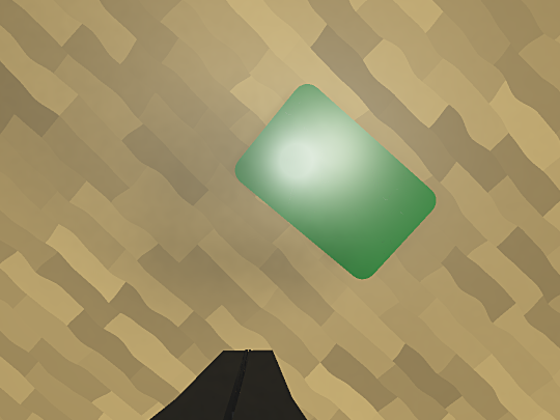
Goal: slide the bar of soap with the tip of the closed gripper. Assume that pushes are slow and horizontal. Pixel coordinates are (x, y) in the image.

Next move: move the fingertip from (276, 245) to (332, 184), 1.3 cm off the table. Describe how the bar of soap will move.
It slides along with almost no turn.
